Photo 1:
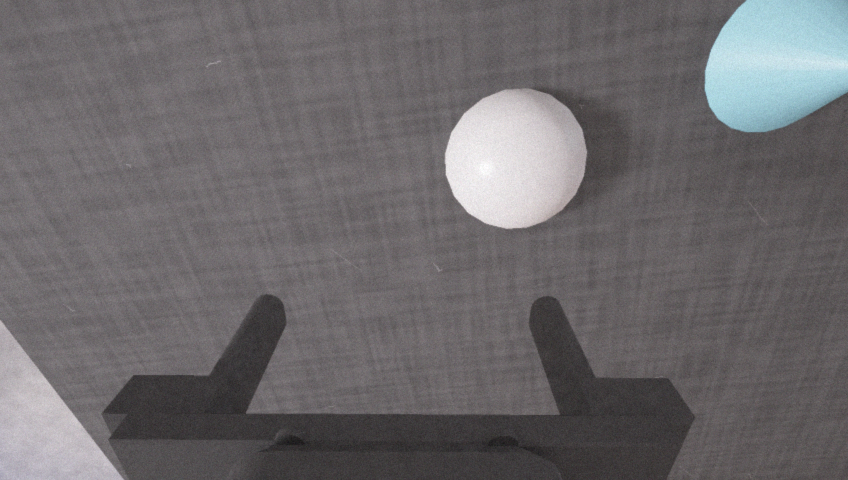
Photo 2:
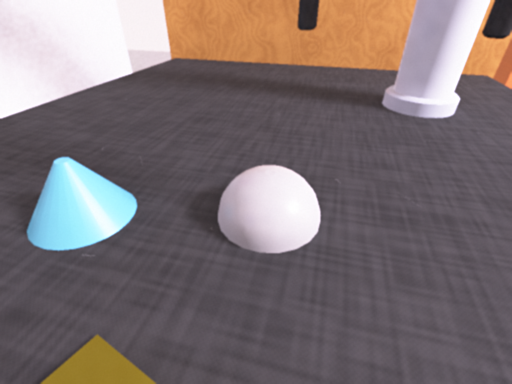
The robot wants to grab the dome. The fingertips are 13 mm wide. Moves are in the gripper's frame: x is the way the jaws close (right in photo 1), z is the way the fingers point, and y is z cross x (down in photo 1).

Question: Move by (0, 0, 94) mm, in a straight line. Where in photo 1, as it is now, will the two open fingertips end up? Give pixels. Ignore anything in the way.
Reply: (345, 189) and (484, 190)

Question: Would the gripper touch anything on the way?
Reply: Yes.

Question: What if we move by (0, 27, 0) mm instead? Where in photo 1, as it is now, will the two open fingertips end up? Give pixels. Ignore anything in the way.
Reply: (299, 381) and (517, 382)

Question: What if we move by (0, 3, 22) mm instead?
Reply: (308, 276) and (512, 277)

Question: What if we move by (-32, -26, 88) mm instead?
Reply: (263, 137) and (417, 138)

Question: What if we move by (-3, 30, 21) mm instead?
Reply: (309, 341) and (497, 342)
